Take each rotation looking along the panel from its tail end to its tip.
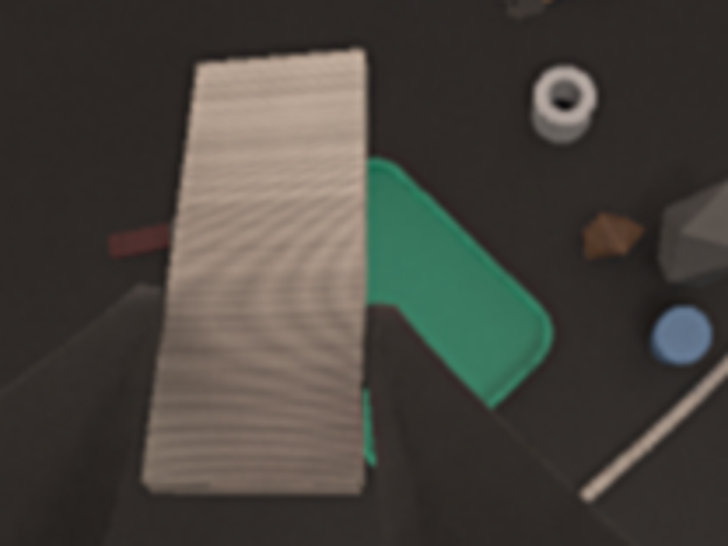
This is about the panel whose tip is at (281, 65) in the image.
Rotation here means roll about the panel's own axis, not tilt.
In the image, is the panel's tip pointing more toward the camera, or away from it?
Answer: away
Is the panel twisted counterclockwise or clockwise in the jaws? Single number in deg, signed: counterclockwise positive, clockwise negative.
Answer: 13
